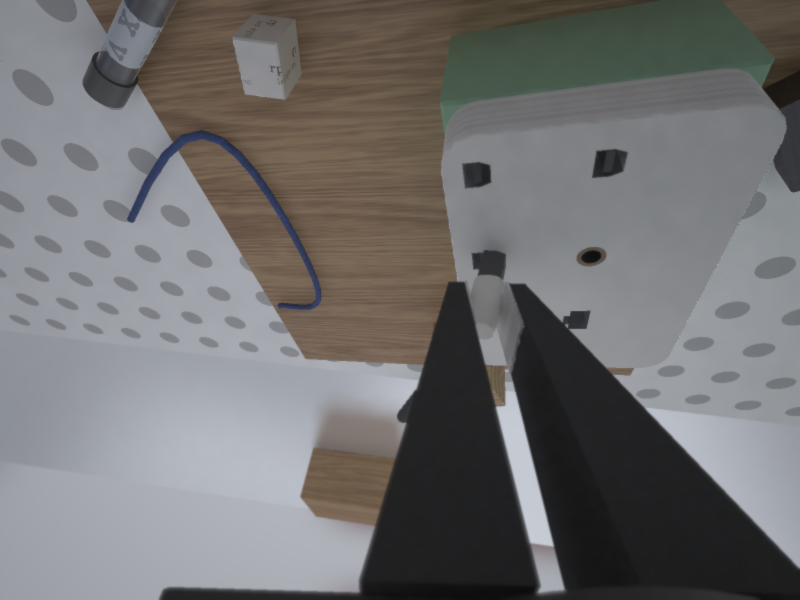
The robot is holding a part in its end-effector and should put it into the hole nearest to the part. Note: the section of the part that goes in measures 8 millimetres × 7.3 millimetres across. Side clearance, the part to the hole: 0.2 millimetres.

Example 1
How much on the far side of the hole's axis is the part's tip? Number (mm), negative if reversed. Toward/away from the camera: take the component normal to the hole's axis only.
-1.9
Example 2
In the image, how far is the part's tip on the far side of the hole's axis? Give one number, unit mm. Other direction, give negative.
-1.9
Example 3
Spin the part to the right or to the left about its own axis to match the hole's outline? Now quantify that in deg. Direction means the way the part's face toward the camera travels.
0.0°
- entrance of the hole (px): (483, 261)
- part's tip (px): (495, 258)
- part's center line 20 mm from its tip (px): (485, 304)
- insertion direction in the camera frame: [0.14, -0.78, 0.61]
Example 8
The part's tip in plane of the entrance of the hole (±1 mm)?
yes
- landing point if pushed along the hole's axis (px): (495, 257)
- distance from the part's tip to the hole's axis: 4.4 mm
